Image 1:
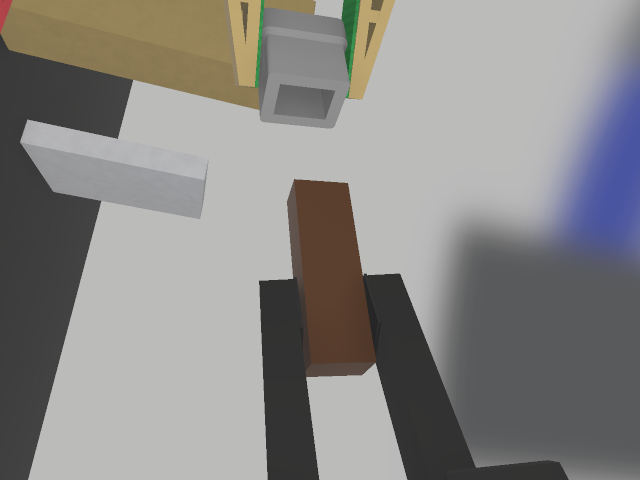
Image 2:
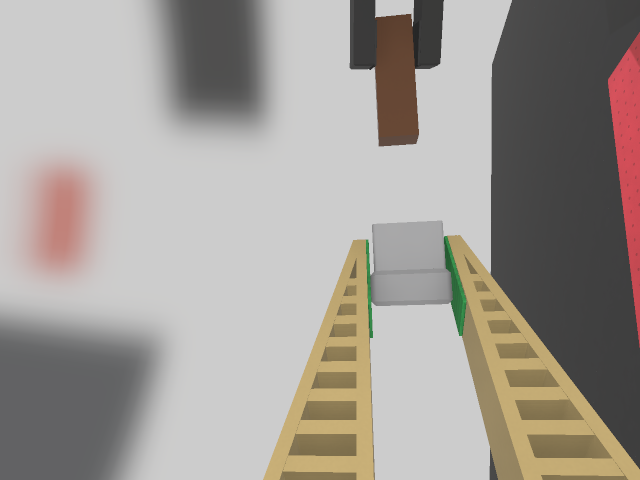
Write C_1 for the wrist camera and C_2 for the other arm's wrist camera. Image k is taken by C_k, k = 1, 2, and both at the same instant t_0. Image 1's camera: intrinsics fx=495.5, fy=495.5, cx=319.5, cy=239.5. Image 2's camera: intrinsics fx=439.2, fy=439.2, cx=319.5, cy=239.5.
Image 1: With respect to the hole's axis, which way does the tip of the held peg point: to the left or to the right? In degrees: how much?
0°
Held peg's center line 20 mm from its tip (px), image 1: [324, 258]
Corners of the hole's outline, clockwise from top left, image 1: [280, 84], [335, 90], [325, 119], [273, 114]
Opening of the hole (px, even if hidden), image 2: [405, 226]
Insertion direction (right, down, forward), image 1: [-0.10, -0.86, 0.50]
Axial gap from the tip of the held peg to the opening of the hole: 32.9 mm
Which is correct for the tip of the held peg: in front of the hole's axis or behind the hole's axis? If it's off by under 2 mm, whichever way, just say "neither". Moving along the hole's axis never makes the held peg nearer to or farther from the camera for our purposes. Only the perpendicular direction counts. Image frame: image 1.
neither
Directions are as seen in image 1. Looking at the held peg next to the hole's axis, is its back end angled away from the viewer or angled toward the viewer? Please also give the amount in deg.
0°
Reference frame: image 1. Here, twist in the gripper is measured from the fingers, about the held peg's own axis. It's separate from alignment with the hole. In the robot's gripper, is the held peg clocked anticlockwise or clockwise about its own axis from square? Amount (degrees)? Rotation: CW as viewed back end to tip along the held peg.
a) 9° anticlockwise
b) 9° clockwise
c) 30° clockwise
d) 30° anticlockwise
b
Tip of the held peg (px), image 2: [398, 140]
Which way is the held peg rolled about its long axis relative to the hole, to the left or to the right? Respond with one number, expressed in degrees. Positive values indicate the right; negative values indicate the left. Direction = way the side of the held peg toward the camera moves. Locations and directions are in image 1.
0
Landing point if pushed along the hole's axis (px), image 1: [306, 103]
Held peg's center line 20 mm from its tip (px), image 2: [395, 90]
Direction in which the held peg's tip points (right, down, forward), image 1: [-0.10, -0.86, 0.50]
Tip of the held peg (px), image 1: [316, 192]
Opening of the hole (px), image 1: [303, 102]
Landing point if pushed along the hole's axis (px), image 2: [403, 227]
